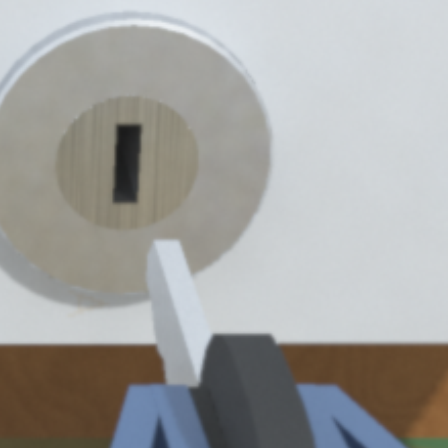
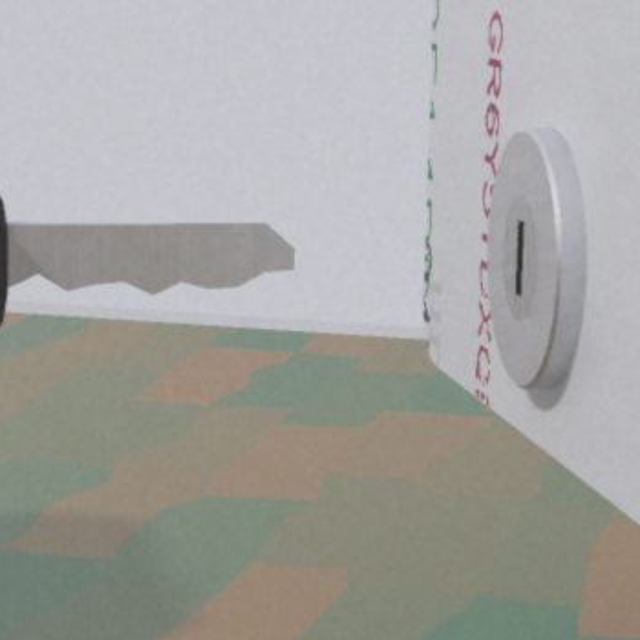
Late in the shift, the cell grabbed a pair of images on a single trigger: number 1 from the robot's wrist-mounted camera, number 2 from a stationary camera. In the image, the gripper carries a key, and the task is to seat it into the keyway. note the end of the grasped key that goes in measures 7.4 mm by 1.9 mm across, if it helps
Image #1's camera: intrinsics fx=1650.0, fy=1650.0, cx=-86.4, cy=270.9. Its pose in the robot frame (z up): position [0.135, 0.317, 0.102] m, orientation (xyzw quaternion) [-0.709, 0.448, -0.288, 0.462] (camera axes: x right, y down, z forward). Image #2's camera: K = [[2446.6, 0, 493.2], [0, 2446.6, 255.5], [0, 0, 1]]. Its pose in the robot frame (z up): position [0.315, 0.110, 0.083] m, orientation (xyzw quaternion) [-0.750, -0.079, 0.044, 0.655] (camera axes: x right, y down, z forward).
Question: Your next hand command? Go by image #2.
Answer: It's lined up and straight, so push it straight in.
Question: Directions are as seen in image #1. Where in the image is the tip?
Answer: (158, 267)
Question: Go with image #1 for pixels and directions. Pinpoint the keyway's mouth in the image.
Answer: (127, 163)
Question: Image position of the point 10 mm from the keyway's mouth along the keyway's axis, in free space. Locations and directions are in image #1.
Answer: (139, 203)
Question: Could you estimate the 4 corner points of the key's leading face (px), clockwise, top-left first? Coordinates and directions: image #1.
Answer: (147, 255), (171, 255), (169, 280), (146, 280)
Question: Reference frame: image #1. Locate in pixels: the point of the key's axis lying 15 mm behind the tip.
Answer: (185, 353)
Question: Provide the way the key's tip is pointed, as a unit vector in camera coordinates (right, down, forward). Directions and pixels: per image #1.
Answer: [0.01, -0.41, 0.91]
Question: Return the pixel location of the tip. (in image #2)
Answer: (293, 257)
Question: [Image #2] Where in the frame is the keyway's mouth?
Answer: (520, 258)
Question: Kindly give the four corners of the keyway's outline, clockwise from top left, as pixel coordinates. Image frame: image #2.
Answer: (518, 219), (524, 222), (521, 297), (515, 294)
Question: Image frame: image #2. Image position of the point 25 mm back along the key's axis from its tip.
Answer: (46, 259)
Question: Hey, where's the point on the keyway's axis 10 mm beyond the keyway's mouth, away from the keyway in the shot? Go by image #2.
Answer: (427, 258)
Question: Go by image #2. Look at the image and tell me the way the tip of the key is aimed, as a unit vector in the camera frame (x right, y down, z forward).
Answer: [0.97, -0.01, 0.26]
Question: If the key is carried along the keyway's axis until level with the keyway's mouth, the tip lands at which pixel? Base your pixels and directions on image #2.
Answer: (520, 257)
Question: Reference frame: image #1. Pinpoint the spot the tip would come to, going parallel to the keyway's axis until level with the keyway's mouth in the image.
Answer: (126, 163)
